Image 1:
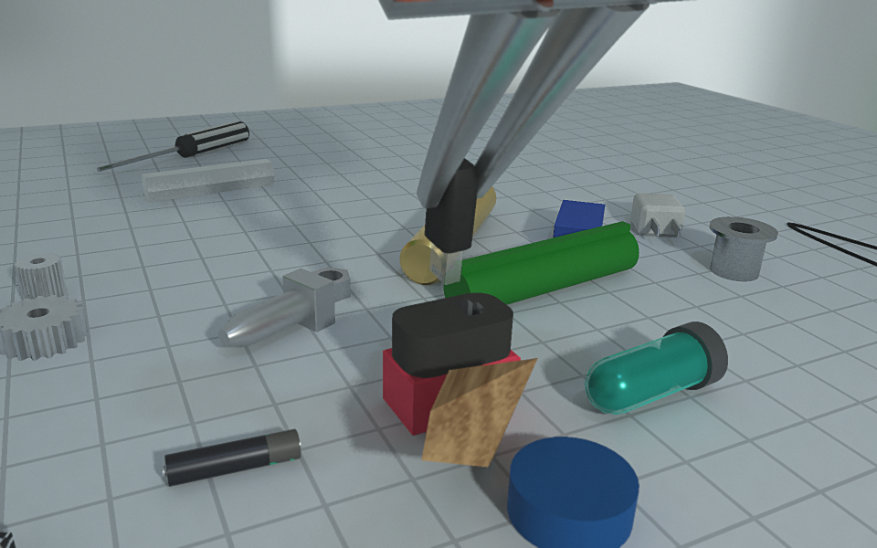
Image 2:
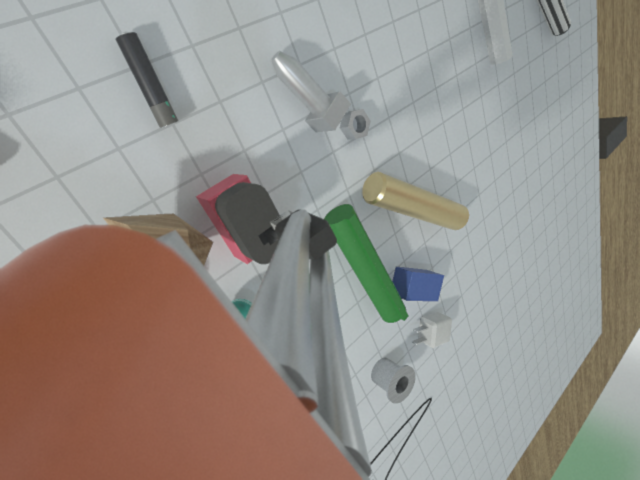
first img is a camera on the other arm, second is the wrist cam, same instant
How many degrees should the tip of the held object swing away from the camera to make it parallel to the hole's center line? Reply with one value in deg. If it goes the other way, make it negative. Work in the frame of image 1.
-8
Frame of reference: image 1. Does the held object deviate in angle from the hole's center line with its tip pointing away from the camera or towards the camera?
Away
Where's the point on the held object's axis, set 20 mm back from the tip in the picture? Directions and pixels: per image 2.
(296, 229)
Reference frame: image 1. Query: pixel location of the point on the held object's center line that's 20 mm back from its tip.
(448, 229)
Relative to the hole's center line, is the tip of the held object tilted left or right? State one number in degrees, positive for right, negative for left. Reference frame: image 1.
-3
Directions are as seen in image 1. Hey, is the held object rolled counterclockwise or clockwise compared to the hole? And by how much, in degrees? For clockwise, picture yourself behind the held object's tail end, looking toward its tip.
3° counterclockwise
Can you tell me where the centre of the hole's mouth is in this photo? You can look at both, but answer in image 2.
(269, 234)
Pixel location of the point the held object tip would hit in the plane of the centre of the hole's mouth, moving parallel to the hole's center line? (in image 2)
(271, 217)
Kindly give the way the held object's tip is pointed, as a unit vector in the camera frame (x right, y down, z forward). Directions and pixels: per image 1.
[-0.07, 0.84, 0.53]
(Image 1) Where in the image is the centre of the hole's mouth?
(468, 307)
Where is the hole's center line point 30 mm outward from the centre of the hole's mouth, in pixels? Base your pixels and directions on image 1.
(472, 234)
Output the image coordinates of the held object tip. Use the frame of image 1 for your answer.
(444, 275)
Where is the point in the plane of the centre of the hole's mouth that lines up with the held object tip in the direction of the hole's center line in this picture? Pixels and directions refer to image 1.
(443, 305)
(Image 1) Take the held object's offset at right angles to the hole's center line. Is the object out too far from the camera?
Yes
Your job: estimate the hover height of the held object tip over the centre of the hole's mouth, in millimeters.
12.4
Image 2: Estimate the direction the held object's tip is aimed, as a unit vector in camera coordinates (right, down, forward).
[-0.45, -0.24, 0.86]
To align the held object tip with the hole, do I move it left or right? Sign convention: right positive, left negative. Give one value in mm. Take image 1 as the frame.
+9.5
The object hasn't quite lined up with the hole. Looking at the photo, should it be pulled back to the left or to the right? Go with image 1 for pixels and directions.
It should be pulled back to the right.
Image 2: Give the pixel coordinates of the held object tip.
(281, 220)
